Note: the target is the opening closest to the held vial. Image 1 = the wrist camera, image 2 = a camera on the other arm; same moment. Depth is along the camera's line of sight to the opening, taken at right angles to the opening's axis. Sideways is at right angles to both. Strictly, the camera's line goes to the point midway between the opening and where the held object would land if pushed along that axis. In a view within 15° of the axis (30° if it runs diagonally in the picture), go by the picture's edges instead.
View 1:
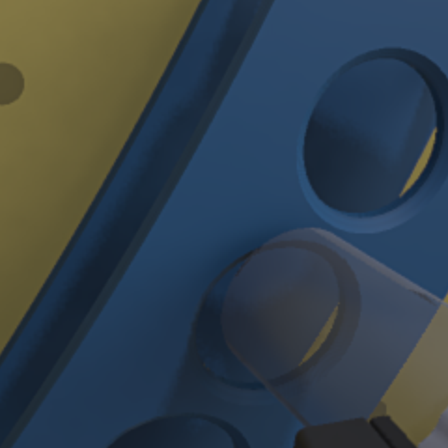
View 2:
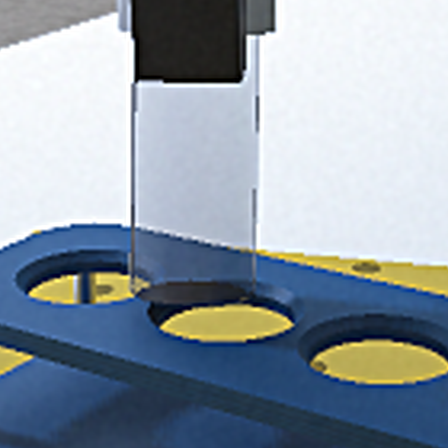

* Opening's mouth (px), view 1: [276, 326]
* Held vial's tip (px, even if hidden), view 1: [288, 297]
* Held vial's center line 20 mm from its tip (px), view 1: [357, 352]
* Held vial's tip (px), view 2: [193, 294]
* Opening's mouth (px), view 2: [226, 308]
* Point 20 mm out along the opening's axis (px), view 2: [225, 208]
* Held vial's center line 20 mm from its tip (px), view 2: [194, 190]
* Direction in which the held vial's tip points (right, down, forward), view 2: [-0.02, 1.00, 0.09]
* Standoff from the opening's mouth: 2.8 mm
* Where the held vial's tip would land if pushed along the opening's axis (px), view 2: [193, 307]
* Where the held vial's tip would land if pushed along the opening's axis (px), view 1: [281, 290]

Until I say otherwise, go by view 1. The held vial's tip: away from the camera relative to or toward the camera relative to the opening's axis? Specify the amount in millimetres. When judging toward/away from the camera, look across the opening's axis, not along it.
4.8 mm toward

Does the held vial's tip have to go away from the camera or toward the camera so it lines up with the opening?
Away

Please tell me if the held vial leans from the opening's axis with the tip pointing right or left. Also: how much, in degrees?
6° left

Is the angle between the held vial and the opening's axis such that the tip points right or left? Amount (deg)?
6° left

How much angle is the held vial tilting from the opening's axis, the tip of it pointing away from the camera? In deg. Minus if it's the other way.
-6

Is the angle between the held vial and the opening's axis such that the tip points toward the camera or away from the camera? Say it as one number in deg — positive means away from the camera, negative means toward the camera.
-6

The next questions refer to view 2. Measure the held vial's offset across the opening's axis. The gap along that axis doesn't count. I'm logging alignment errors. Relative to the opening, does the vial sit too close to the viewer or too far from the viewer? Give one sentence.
It sits too far from the viewer.

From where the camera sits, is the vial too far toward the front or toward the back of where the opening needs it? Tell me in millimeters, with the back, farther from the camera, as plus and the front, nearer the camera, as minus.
+1.0 mm
